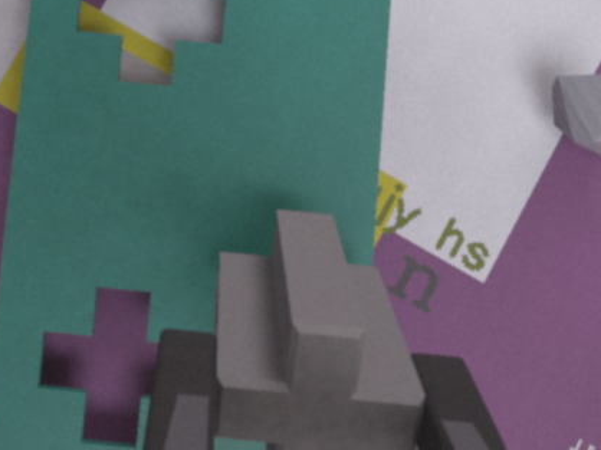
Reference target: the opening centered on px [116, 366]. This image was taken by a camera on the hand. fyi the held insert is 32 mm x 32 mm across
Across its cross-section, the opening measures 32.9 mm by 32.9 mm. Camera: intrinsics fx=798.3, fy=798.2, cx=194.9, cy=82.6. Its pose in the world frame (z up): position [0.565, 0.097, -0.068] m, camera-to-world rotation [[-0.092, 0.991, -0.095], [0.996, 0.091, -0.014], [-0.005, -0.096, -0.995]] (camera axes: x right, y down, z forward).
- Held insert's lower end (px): (294, 281)
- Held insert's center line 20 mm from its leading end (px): (303, 335)
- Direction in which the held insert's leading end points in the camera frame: [0.04, -0.25, 0.97]
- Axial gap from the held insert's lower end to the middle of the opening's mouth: 8.3 mm
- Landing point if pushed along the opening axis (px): (290, 275)
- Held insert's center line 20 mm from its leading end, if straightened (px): (307, 298)
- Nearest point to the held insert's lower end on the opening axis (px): (112, 377)
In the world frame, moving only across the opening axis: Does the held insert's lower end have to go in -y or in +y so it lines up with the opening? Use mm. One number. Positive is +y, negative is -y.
-35.7
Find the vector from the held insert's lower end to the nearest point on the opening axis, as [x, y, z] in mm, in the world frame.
[22.7, -35.7, 0.0]
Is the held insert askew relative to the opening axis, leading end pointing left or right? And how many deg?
2° right
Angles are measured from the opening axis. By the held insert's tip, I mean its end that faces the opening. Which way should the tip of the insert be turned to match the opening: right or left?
Left
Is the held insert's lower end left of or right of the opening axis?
Right
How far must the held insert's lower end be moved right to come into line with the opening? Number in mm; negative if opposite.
-37.7
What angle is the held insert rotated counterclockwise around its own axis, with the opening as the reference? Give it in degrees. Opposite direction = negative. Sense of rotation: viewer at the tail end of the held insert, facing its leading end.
0
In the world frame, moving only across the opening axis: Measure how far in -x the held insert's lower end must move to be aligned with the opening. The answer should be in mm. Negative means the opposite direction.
-22.7
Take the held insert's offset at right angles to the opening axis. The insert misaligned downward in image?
No
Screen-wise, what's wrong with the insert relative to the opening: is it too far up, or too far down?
It's too far up on the screen.
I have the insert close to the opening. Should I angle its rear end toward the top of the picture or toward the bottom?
Top
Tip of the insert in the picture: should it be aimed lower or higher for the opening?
lower
